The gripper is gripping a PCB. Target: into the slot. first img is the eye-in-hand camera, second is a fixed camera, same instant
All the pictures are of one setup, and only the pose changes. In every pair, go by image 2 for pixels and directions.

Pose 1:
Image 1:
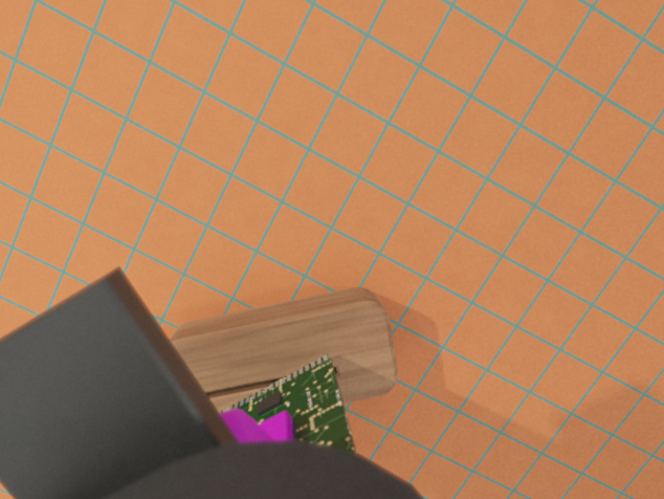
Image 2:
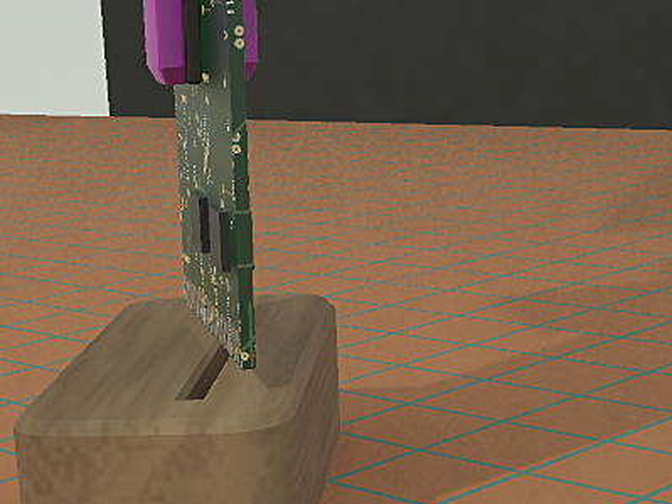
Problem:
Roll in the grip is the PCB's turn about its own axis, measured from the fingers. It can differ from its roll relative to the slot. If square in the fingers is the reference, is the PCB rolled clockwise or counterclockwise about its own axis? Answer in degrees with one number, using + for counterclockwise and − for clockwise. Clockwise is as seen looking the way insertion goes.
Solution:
0

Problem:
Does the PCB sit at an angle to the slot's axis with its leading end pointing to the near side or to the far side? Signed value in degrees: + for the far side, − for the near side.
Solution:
0
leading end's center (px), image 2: [217, 333]
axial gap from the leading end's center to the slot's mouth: 2.7 mm

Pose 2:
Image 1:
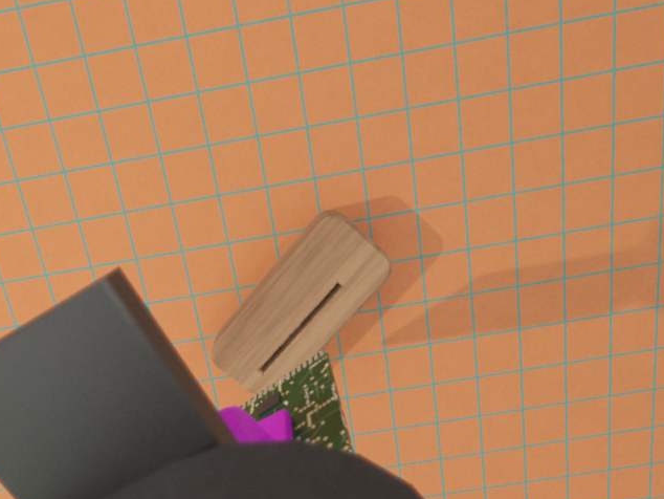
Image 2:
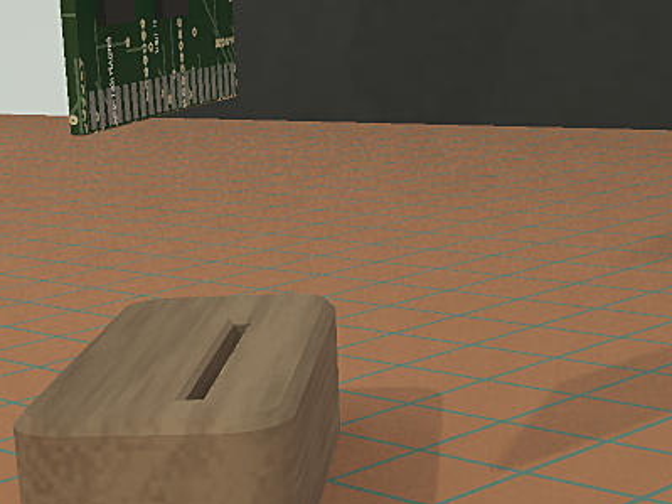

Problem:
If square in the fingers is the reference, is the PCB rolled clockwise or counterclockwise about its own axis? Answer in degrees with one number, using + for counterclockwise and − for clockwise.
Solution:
+6

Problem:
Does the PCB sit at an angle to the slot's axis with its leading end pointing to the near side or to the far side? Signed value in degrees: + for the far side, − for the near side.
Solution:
0
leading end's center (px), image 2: [162, 114]
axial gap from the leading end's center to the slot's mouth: 29.7 mm

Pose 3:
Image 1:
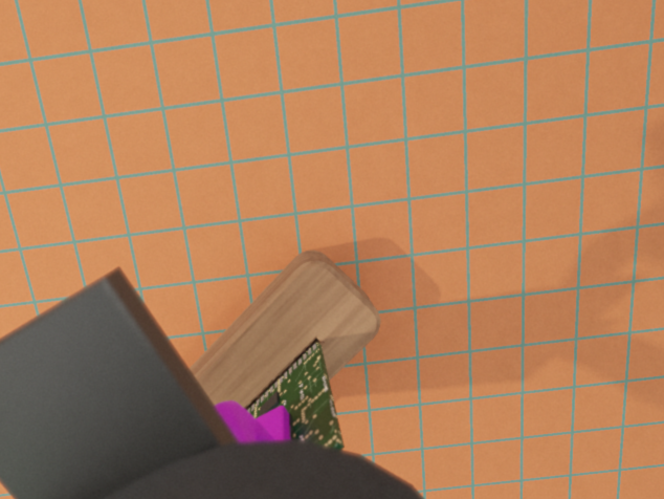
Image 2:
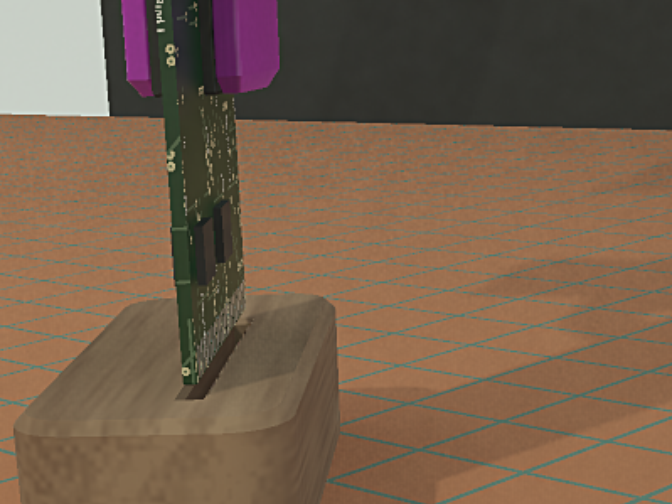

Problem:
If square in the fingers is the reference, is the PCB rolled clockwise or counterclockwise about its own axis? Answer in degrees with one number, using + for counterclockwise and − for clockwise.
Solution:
+17

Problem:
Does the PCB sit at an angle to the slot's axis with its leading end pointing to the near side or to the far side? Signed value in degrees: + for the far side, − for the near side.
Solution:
0
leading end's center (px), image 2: [217, 343]
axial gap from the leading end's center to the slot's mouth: 1.4 mm

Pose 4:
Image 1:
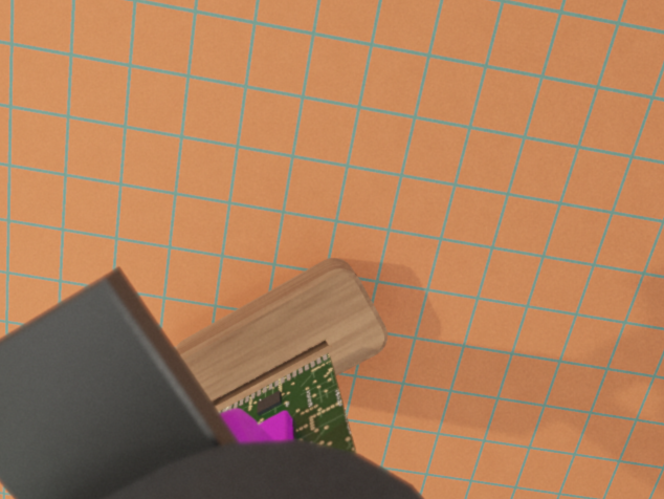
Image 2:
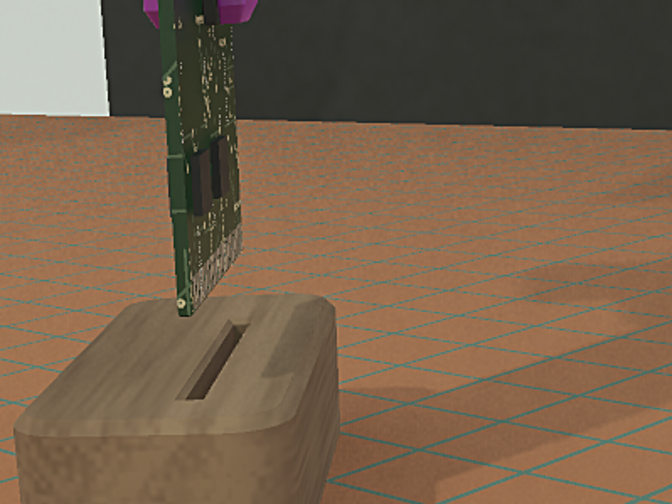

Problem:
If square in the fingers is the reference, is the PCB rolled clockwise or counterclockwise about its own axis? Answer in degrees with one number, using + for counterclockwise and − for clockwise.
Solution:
0

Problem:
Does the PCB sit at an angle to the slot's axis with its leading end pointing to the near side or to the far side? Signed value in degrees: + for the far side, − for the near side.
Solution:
0
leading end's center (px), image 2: [213, 281]
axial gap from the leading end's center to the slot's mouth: 8.9 mm

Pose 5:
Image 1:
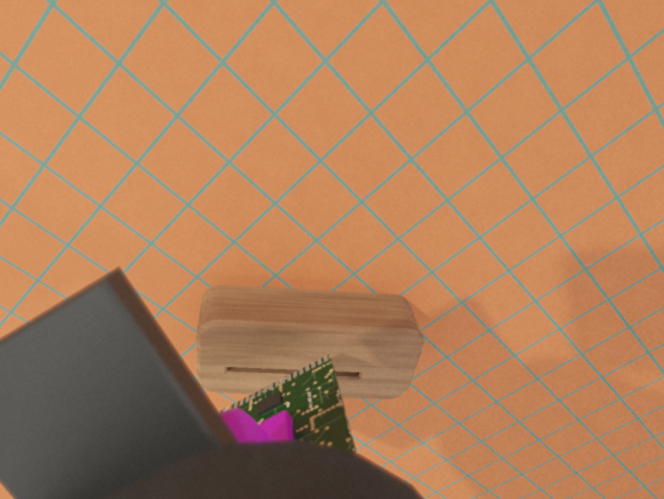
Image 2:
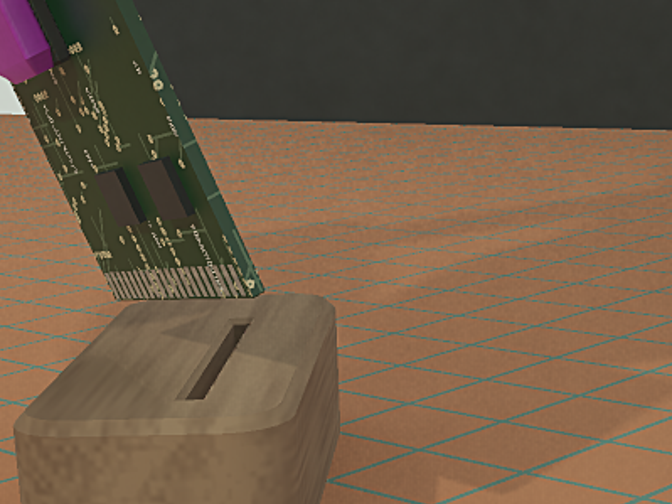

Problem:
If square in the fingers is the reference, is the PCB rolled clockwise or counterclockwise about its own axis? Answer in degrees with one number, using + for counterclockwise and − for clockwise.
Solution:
-1

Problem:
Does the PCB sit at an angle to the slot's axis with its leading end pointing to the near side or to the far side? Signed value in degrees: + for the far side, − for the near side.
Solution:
0
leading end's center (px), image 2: [184, 297]
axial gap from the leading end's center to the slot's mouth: 8.7 mm

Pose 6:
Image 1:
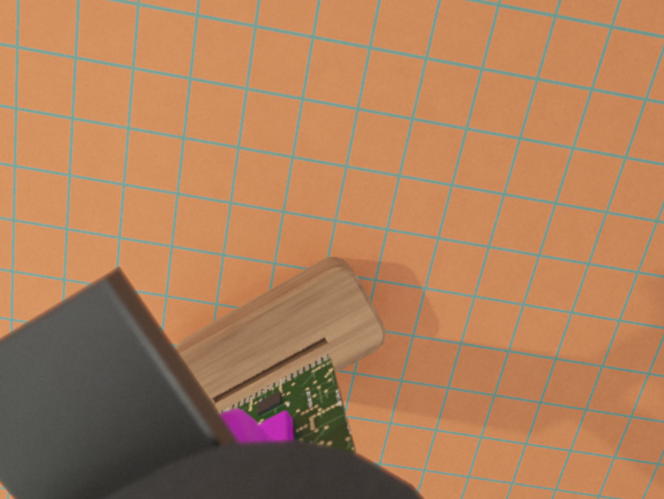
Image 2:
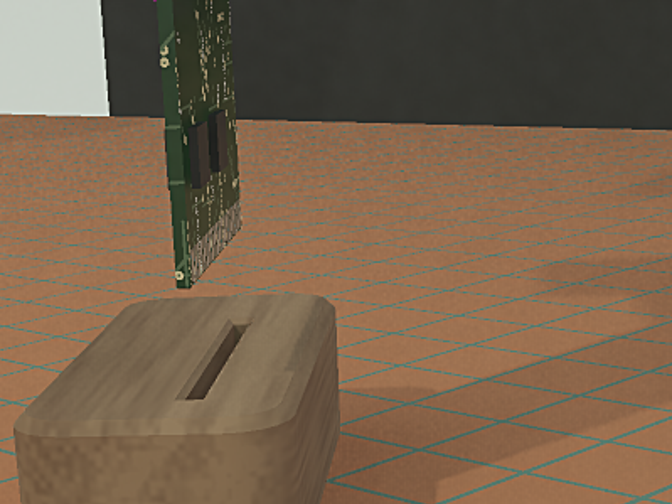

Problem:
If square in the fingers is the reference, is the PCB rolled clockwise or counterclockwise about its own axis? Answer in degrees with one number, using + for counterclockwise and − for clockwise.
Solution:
0

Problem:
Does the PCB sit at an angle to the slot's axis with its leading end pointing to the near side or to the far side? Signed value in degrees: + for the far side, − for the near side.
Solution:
0
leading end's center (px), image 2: [212, 256]
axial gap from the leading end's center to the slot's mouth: 11.9 mm
